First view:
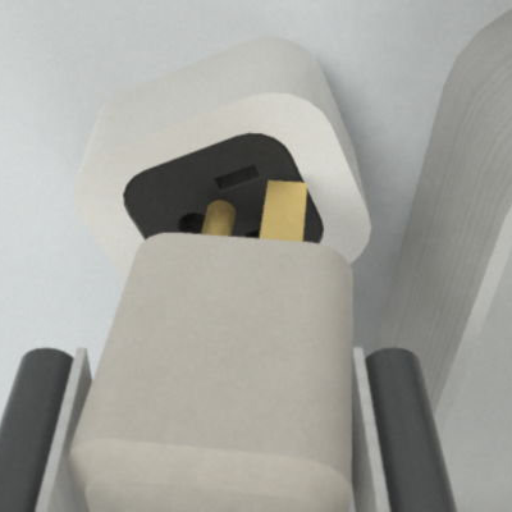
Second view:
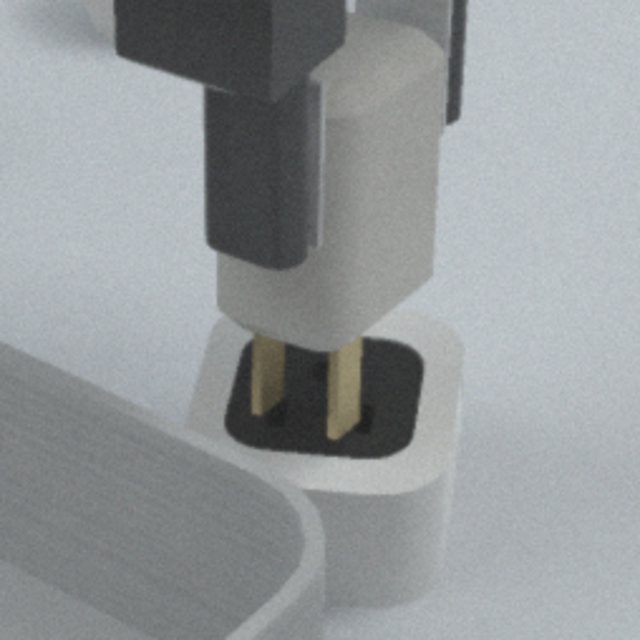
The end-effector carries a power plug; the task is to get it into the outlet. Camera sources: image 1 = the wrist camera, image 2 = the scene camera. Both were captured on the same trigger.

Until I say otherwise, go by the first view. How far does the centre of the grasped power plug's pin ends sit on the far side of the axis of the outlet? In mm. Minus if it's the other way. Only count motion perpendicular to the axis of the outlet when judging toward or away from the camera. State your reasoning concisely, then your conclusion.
The first view: tip at (256, 211), outlet at (224, 216)
The second view: tip at (323, 404), outlet at (325, 392)
Let g be the gap along the axis, d the offset away from the first view's camera, and s the offset to the right in the first view
s ≈ 5.3 mm
In the first view it looks -1.0 mm out along the axis: 0.59 g + 0.8 d - 0.03 s = -1.0
In the second view it looks -0.4 mm across the axis (right is positive): -0.86 d - 0.51 s = -0.4
Solving: g = 2.2 mm, d = -2.7 mm
Final answer: -2.7
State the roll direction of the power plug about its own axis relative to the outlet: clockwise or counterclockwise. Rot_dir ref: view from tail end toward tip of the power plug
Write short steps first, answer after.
Across its tip, its midline runs from (208, 208) to (304, 215)
Matched to the outlet, that would run from (212, 223) to (301, 199)
So it's rolled about 23° clockwise
Final answer: Clockwise
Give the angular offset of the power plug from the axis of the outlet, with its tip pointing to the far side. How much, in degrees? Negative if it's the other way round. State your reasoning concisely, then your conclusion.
Tip at (256, 211)
50 mm back along its center line: (212, 482)
If it were straight, that would be at (260, 469)
The difference has a component of 16.3 px to the far side
At about 5.21 px/mm, that's 16.3 / 5.21 = 3.1 mm
Its tail end leans asin(3.1 / 50) = 4° that way, so its tip points to the near side
Final answer: -4
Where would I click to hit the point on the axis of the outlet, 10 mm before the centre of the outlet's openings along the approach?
(223, 253)
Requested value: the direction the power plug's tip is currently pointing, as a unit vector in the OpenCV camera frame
[0.11, -0.63, 0.77]
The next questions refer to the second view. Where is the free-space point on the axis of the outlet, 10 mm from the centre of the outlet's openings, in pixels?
(327, 338)
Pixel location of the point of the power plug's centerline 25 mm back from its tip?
(327, 251)
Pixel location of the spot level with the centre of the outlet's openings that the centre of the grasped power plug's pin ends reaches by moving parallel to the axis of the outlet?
(322, 417)
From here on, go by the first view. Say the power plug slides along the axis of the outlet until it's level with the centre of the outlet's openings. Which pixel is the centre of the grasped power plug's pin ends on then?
(256, 204)
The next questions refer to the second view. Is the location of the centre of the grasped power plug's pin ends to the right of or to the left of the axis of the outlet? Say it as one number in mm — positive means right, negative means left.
-0.4
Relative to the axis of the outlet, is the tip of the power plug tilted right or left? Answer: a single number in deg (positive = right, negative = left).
0
